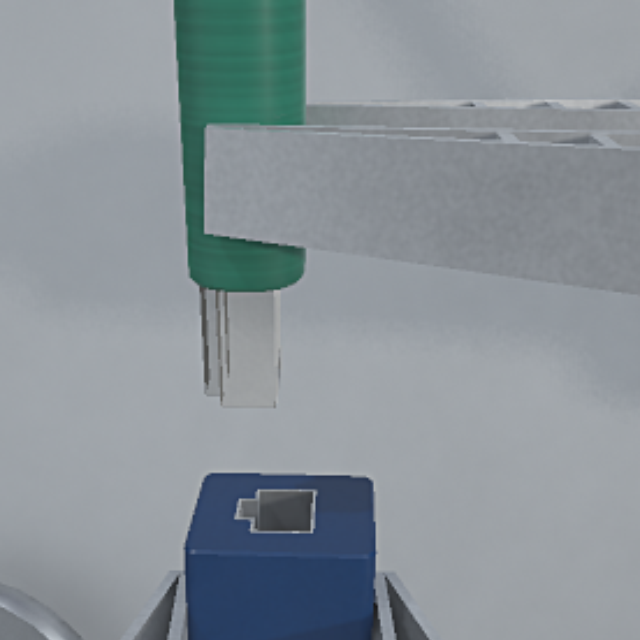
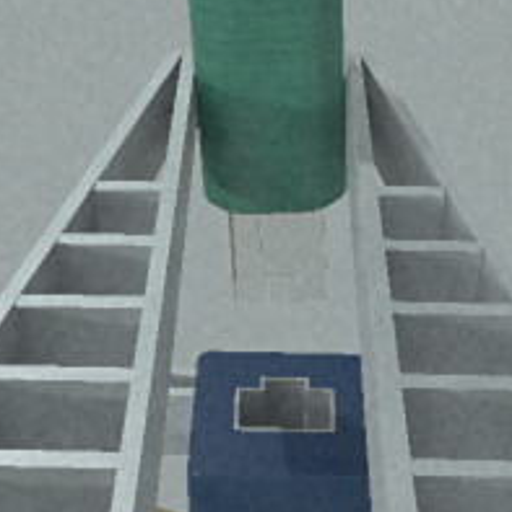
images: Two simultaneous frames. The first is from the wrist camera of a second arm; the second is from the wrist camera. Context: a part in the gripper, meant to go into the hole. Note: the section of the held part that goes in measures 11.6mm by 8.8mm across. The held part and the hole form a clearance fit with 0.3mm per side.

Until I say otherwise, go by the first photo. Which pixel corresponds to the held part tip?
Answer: (252, 389)

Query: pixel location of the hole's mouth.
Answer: (284, 510)

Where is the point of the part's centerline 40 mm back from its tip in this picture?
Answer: (242, 34)

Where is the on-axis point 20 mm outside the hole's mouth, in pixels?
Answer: (284, 362)

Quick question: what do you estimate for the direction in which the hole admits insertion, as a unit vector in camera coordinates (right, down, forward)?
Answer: [0.00, 0.88, 0.47]

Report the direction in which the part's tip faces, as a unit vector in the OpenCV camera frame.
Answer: [0.01, 0.85, 0.52]

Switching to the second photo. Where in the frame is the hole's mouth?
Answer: (284, 409)

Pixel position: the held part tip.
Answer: (280, 286)

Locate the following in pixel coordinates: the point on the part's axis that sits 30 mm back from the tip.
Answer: (269, 78)

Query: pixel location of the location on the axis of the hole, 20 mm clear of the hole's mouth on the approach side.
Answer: (288, 285)

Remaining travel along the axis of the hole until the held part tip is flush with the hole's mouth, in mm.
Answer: 16.8 mm

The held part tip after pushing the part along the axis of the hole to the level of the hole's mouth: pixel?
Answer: (278, 388)

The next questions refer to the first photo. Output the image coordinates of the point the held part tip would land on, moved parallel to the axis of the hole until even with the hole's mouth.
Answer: (253, 512)

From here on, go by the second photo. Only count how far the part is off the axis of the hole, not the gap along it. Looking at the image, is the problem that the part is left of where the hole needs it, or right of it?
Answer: It's left of it.

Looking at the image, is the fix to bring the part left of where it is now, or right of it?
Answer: The fix is to bring it right.

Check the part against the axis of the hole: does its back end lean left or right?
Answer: Left

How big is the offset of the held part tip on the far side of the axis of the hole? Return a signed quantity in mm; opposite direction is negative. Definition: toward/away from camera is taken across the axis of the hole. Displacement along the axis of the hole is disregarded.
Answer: 4.0

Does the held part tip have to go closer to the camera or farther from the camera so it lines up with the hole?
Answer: Closer
